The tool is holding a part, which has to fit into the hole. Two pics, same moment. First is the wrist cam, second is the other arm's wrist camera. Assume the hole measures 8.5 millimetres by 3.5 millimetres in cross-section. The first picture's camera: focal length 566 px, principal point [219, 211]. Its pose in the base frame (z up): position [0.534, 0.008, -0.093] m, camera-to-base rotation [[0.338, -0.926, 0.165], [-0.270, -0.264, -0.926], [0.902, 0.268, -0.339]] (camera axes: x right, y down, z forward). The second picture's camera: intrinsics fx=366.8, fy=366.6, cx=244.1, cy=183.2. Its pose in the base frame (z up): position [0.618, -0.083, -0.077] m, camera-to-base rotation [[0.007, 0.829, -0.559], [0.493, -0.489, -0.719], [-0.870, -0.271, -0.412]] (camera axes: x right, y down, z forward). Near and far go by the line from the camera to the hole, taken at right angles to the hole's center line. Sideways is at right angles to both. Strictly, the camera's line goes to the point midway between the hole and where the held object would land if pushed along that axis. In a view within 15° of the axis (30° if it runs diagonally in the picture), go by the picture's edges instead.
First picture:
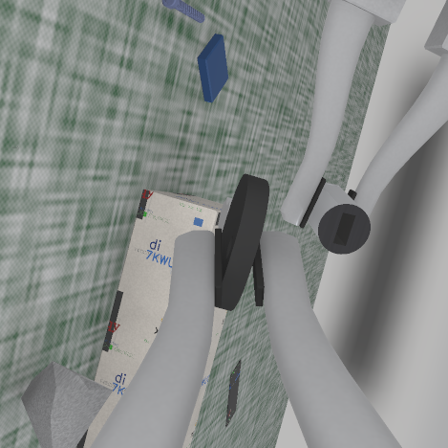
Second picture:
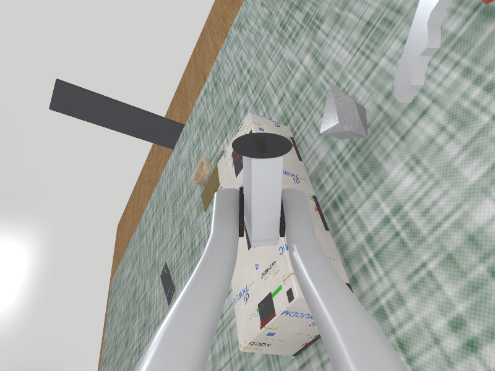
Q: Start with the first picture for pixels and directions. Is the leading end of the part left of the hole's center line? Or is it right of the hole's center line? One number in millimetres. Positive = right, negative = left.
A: -22.4

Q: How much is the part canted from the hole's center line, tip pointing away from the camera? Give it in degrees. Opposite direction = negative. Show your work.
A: If it were straight, the part would be seen about 18° from end-on
It's seen about 10° from end-on
Its back end leans 18 - 10 = 8° toward the camera, so its tip points away from the camera
So: 8

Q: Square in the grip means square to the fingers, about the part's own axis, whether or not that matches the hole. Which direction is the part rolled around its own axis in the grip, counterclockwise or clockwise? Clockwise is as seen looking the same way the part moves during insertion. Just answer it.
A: Clockwise

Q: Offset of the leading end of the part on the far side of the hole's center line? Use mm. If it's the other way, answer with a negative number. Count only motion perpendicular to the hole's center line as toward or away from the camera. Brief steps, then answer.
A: The first picture: tip at [227, 208], hole at [344, 229]
The second picture: tip at [402, 100], hole at [262, 144]
Let g be the gap along the axis, d the offset away from the first picture's camera, and s the offset to the right in the first picture
s ≈ -22.4 mm
In the first picture it looks -20.3 mm out along the axis: 0.42 g + 0.89 d + 0.16 s = -20.3
In the second picture it looks 10.2 mm out along the axis: 0.9 g + 0.24 d - 0.35 s = 10.2
Solving: g = 8.7 mm, d = -22.9 mm
So: -22.9
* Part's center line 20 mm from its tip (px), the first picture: [232, 225]
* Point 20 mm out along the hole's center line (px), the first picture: [368, 259]
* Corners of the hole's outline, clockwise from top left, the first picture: [342, 212], [355, 215], [345, 246], [332, 243]
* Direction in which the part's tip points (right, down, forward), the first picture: [-0.04, -0.18, 0.98]
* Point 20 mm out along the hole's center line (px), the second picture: [263, 53]
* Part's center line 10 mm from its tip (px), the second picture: [418, 55]
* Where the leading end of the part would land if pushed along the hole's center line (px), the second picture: [395, 135]
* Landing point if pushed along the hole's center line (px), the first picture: [225, 198]

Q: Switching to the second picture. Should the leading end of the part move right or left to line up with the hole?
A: Left

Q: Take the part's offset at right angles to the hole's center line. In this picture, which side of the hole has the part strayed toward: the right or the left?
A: It has strayed toward the right.

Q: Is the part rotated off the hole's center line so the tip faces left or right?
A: Left

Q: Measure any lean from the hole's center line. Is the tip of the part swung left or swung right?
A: It's swung left.

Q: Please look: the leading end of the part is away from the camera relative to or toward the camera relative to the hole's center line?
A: Away

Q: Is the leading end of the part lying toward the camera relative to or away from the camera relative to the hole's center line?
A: Away
